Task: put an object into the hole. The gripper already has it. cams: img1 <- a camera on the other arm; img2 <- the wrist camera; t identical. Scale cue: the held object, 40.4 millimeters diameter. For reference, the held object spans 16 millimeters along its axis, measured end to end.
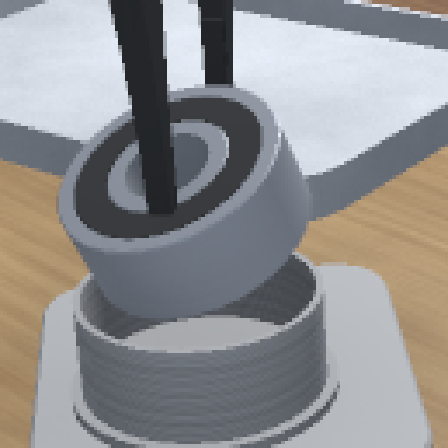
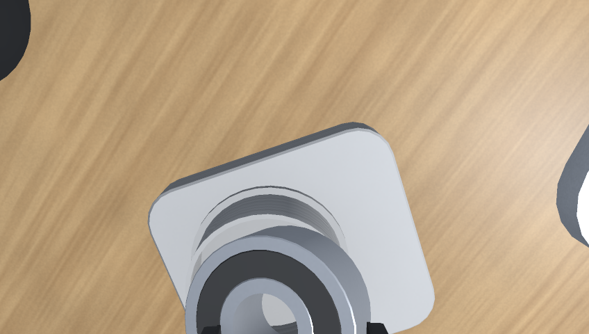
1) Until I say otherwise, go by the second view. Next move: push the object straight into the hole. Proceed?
Not yet. Swing the object's rear end 20.7° right and 11.8° away from the camera, pivoting on its leading end. Move the object 6.0 mm left and 0.8 mm away from the camera. Then guide it straight in.
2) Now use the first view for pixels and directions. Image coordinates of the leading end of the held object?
[201, 232]
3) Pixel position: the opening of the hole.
[198, 290]
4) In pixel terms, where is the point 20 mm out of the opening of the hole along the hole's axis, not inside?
[189, 184]
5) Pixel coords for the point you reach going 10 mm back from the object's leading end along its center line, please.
[180, 191]
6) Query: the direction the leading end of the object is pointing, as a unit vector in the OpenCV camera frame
[0.33, 0.69, 0.64]
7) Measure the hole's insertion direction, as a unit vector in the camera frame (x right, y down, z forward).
[0.05, 0.90, 0.43]
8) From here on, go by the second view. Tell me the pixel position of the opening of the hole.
[267, 291]
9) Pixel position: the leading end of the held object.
[290, 306]
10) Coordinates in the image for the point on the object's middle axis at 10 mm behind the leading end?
[275, 319]
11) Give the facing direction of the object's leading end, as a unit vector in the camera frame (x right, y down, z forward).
[0.33, -0.02, 0.94]
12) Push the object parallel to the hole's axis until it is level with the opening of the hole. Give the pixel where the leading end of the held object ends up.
[290, 290]
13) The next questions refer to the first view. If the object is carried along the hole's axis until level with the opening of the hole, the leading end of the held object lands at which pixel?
[205, 274]
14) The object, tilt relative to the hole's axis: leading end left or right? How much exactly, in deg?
17.9° right
